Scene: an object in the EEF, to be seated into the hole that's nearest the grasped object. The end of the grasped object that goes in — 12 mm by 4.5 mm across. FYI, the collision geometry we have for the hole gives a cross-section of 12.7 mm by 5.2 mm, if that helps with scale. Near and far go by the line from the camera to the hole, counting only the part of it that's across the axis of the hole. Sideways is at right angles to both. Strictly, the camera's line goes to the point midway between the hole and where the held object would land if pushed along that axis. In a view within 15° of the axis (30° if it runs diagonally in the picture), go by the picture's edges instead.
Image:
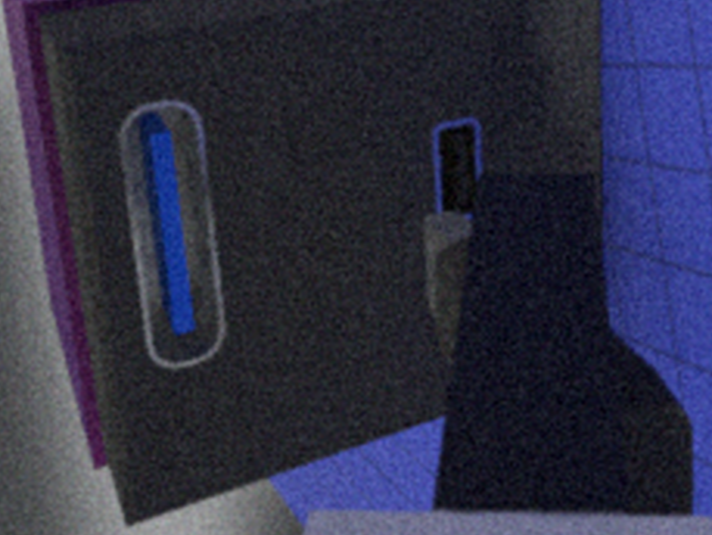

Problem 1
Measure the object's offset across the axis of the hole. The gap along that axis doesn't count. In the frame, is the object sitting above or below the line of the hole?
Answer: Below

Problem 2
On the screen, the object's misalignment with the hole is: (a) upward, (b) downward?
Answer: (b) downward

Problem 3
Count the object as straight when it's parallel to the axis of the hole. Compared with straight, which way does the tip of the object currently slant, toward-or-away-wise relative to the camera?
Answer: Away from the camera

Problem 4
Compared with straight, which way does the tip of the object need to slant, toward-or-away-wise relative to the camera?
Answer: Toward the camera

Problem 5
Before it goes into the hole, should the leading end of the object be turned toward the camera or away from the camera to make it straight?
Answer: toward
